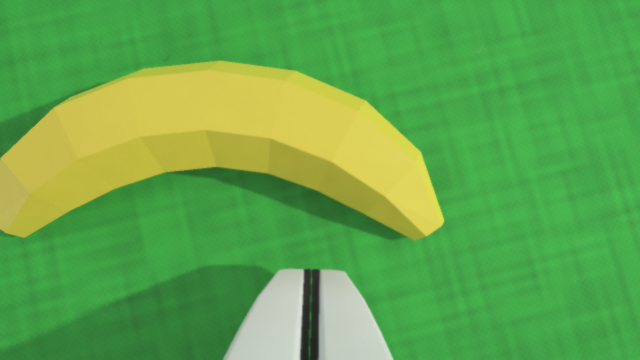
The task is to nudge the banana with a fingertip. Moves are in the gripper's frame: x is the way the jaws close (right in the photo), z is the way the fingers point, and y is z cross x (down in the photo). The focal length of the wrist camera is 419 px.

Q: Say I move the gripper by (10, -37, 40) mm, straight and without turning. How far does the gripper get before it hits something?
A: About 22 mm
